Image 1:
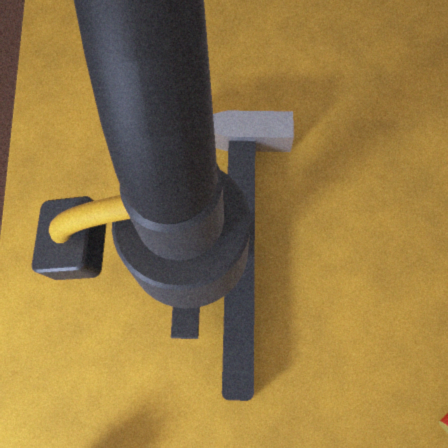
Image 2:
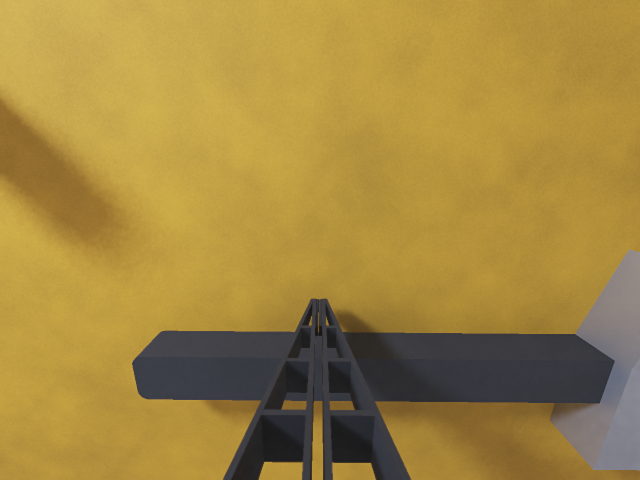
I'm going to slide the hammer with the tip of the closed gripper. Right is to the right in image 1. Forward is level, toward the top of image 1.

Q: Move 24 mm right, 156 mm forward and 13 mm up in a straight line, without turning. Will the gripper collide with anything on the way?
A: Yes
